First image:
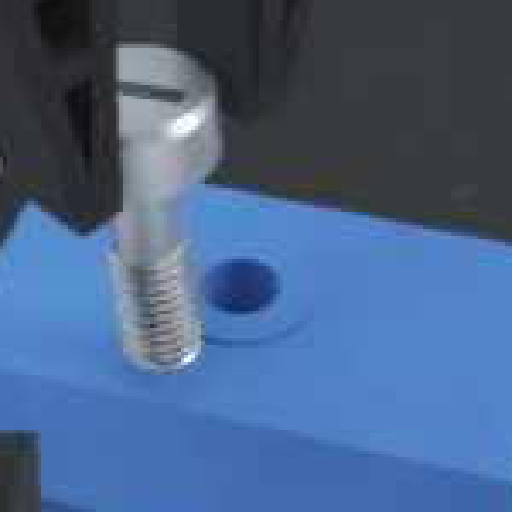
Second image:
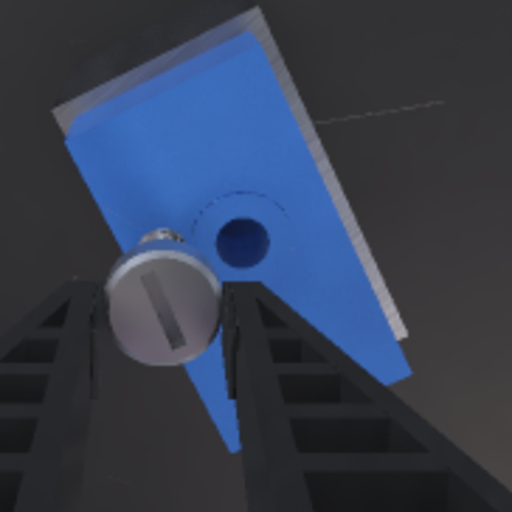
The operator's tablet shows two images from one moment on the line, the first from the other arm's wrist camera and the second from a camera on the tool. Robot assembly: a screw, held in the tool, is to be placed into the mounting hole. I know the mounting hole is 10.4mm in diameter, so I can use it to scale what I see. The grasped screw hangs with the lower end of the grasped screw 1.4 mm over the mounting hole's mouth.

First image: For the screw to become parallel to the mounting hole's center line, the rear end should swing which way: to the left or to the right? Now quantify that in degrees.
Right, 2.9°
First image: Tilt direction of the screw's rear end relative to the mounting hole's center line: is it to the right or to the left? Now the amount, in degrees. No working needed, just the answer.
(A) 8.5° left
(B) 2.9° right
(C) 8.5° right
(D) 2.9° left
D
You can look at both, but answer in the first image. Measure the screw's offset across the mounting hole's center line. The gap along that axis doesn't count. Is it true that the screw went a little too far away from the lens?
No
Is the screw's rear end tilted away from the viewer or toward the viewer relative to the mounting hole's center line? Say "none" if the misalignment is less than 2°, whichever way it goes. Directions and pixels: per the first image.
Away
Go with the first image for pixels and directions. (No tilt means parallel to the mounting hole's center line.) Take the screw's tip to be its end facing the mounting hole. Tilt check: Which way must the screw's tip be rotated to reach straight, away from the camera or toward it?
The tip must be rotated 3.3° away from the camera.
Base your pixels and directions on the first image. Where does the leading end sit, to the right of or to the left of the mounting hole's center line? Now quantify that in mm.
Left, 10.0 mm
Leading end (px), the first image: (162, 346)
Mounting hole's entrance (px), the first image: (240, 286)
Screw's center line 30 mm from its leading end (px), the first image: (137, 148)
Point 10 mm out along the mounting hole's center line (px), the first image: (239, 227)
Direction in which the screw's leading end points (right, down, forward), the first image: [0.05, 0.72, 0.69]
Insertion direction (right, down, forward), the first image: [0.00, 0.68, 0.73]
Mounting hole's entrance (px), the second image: (242, 243)
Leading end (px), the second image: (162, 252)
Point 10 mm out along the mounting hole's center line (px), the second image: (246, 259)
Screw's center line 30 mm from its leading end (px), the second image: (163, 296)
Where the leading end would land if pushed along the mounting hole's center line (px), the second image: (162, 250)
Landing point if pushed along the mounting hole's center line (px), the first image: (163, 354)
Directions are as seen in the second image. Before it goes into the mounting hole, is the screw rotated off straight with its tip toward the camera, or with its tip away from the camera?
It's rotated with its tip away from the camera.
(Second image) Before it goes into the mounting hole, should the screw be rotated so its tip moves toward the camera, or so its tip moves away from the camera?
It should be rotated so its tip moves toward the camera.
